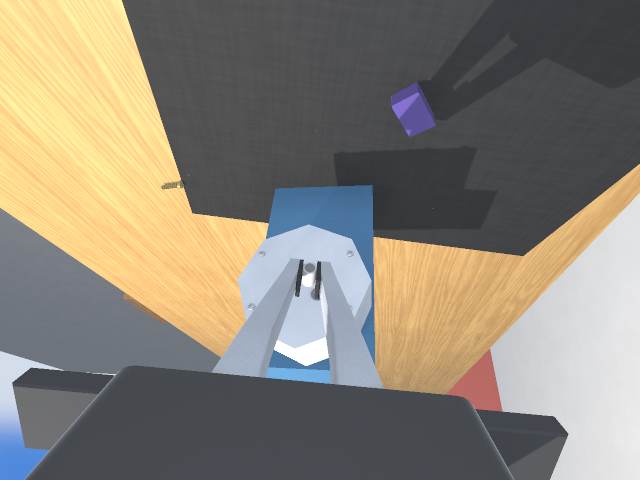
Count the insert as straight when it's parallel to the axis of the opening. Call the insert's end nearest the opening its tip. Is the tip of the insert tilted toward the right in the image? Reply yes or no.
no

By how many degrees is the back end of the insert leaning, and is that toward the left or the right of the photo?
11°, toward the right.

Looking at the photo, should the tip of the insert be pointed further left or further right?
It should be pointed further right.

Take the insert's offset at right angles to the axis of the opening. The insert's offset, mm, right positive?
-3 mm

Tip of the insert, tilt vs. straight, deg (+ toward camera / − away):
-4°

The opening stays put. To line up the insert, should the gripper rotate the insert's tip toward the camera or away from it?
Rotate the tip 4° toward the camera.
